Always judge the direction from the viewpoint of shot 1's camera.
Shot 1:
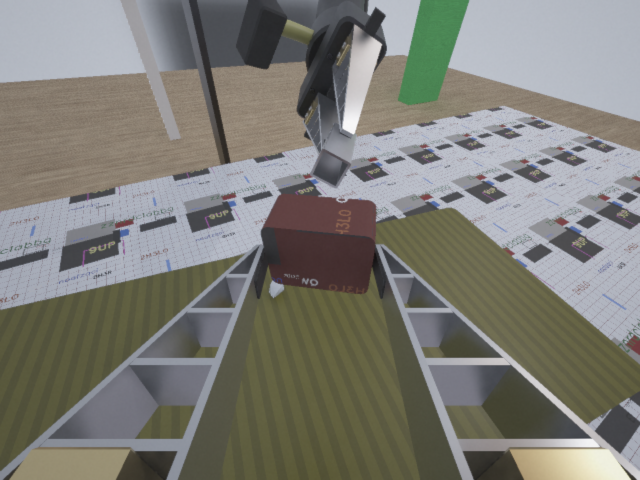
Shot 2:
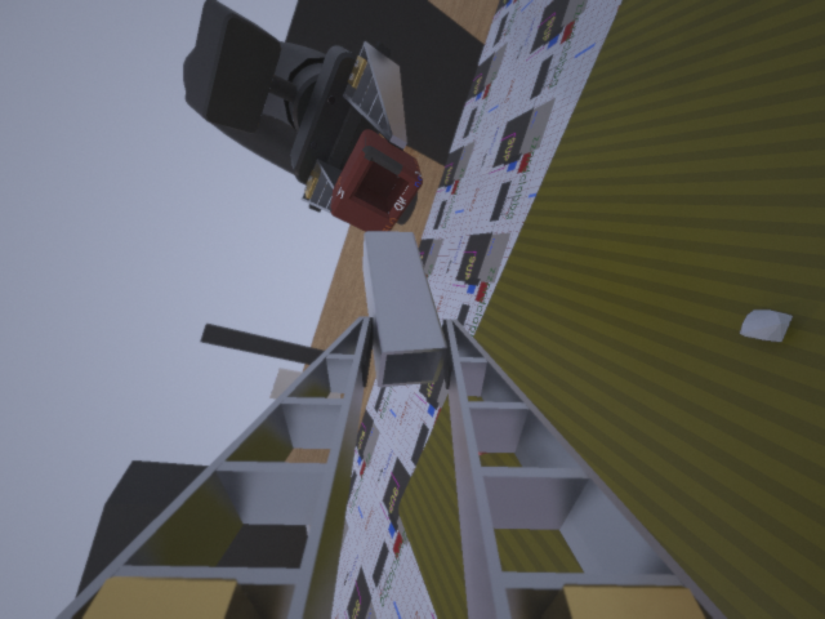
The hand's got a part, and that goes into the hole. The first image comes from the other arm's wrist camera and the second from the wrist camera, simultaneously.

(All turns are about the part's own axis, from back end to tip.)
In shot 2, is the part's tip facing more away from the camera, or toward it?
away

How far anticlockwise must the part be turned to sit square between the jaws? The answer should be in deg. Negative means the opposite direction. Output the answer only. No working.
-7
